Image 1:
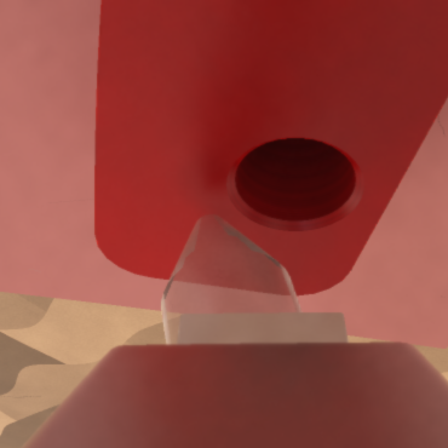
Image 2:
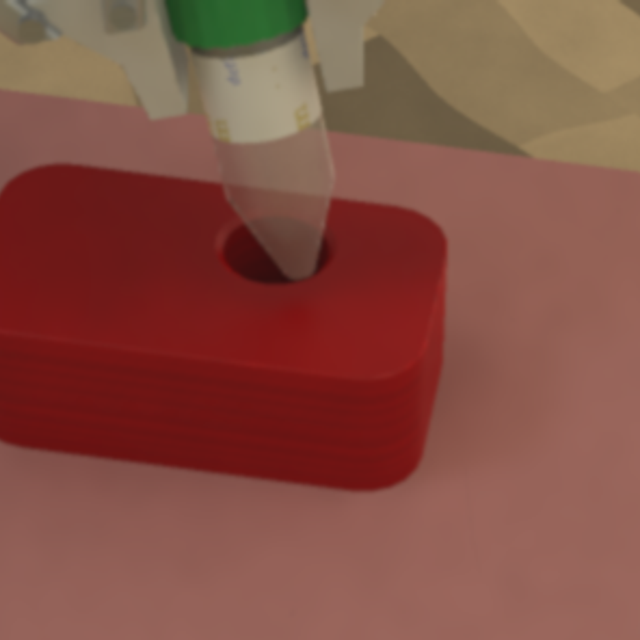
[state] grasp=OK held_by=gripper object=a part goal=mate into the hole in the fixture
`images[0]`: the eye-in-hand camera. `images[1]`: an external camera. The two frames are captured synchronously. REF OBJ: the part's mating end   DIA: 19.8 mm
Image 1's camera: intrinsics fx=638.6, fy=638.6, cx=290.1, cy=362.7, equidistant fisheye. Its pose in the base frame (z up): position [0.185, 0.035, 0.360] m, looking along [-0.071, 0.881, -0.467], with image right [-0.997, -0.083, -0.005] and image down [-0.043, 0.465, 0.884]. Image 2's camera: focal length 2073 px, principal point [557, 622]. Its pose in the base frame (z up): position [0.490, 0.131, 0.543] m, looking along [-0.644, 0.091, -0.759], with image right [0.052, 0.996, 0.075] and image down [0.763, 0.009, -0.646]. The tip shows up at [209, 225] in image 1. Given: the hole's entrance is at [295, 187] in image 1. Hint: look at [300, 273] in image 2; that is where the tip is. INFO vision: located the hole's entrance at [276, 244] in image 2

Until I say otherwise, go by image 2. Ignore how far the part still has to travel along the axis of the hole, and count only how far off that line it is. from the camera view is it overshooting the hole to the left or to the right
to the right
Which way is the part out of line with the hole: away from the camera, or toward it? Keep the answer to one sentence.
It is out of line toward the camera.
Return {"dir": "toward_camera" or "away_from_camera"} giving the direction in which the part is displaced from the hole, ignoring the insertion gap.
{"dir": "toward_camera"}
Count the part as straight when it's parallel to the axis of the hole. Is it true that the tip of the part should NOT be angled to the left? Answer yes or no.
no
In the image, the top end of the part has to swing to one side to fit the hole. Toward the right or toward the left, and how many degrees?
Toward the right, 10°
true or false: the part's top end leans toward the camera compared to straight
false
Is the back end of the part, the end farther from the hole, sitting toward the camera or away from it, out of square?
Away from it
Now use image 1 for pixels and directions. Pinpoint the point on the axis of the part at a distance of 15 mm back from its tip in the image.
[224, 287]
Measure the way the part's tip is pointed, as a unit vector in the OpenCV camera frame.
[-0.24, -0.77, 0.60]
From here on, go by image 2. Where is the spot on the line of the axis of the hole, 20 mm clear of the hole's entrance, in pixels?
[273, 159]
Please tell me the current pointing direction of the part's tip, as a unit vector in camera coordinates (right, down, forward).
[0.13, 0.79, 0.60]
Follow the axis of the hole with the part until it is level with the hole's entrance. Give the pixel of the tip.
[300, 294]
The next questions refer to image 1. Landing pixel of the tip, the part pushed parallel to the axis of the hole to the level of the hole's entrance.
[211, 203]
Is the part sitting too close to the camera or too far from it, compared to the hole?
Too far
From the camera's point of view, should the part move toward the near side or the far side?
Toward the near side.
